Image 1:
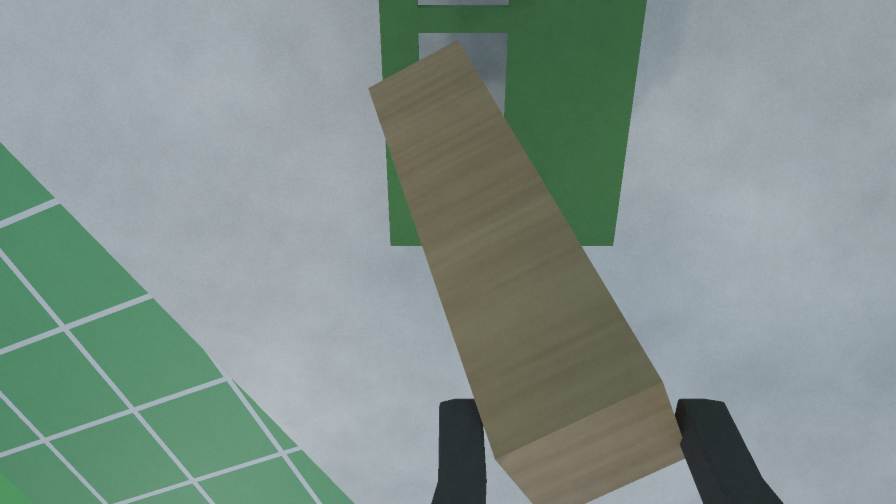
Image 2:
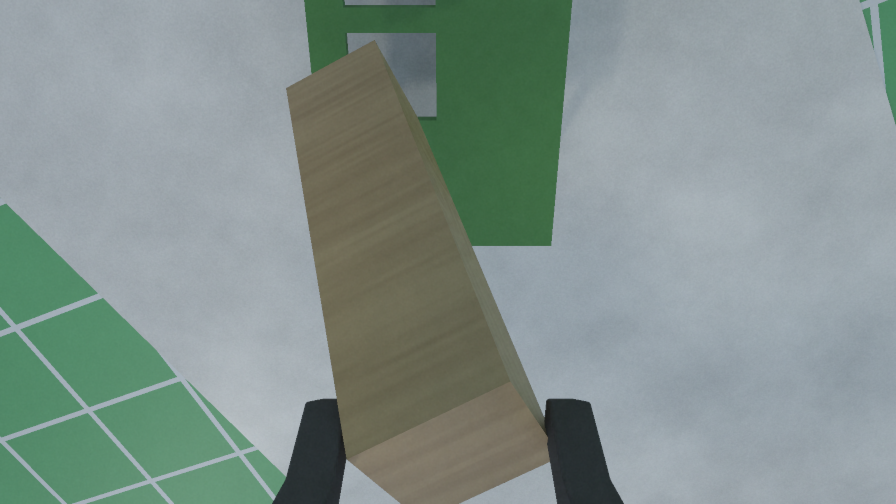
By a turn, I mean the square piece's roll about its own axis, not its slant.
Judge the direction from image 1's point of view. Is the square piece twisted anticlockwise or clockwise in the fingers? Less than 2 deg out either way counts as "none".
Anticlockwise
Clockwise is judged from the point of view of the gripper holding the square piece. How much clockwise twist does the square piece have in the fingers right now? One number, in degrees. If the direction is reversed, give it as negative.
-23.4
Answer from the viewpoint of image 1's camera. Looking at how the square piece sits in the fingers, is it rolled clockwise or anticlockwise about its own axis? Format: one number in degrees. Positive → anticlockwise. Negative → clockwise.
23.4
